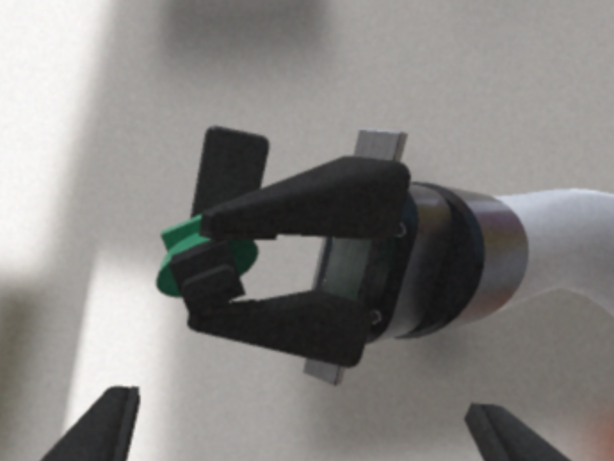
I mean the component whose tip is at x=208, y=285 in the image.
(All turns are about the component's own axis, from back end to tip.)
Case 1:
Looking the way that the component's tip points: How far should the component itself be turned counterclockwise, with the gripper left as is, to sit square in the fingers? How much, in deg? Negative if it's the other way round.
29
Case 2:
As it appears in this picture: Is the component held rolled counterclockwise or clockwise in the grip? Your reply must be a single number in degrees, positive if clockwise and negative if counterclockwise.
-29
